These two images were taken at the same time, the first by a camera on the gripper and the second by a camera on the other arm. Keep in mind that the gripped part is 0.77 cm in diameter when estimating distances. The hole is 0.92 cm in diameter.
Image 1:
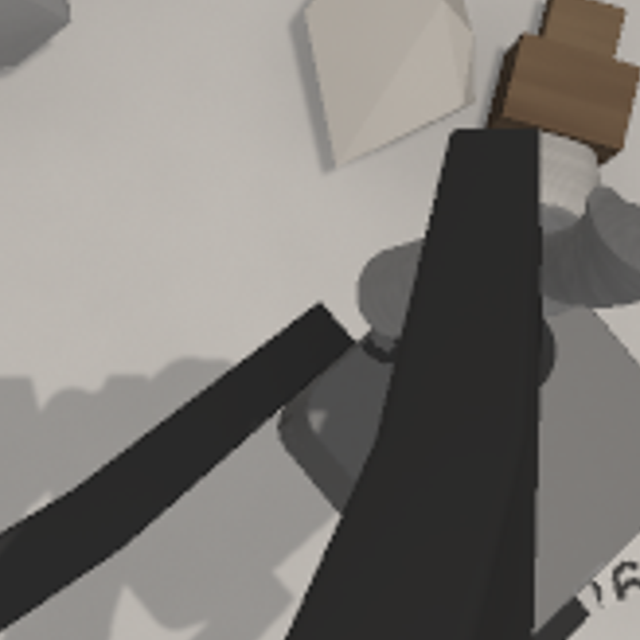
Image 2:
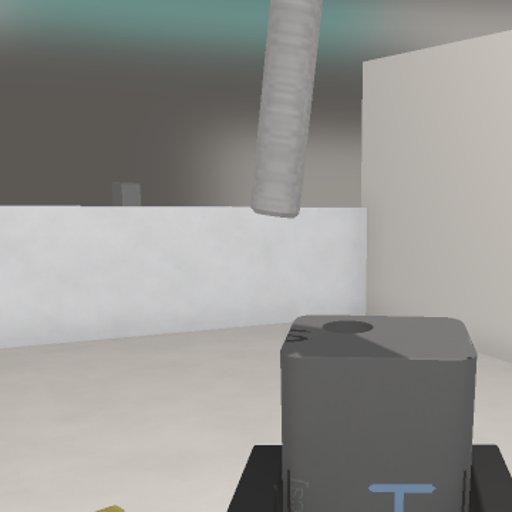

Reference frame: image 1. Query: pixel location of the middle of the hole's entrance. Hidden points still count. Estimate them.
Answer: x=509, y=352
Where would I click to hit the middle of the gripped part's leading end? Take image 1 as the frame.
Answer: x=398, y=292
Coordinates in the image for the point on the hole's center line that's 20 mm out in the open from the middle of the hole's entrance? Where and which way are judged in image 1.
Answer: x=548, y=335
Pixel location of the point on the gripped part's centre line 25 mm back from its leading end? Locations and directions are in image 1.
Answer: x=479, y=274
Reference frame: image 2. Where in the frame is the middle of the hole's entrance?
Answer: x=347, y=326
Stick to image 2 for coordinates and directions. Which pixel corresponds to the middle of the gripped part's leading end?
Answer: x=274, y=215
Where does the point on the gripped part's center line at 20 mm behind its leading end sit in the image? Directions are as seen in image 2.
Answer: x=288, y=85
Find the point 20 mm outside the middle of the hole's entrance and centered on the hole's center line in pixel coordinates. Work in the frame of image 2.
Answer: x=348, y=213
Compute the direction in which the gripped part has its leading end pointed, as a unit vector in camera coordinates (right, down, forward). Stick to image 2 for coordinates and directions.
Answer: [-0.14, 0.97, 0.20]
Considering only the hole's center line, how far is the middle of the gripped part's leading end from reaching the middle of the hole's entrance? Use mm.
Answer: 20.2 mm
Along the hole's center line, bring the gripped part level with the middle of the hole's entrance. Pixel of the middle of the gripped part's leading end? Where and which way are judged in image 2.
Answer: x=277, y=337
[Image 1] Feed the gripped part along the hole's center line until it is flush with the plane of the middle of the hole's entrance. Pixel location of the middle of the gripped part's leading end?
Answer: x=372, y=313
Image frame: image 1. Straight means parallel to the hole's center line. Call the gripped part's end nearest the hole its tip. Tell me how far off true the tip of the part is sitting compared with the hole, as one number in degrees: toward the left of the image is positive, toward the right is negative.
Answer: 7°
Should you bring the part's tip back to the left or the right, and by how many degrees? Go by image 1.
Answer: The right, 7°
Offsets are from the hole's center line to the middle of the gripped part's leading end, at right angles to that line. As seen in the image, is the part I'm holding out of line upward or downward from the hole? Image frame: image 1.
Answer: upward
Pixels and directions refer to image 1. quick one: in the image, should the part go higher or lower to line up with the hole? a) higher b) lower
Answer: b
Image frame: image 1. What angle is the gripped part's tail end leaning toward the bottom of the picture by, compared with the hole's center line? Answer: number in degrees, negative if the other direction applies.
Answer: +2
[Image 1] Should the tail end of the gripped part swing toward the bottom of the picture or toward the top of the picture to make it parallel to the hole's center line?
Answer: up
